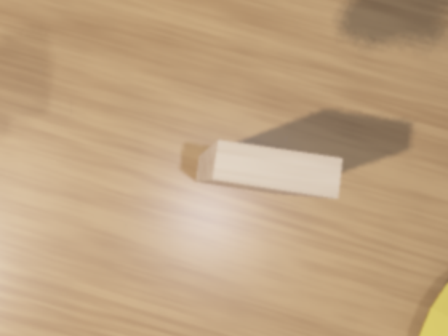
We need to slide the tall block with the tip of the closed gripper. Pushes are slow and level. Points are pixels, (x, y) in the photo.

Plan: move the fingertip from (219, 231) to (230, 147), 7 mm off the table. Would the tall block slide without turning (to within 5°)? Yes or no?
No
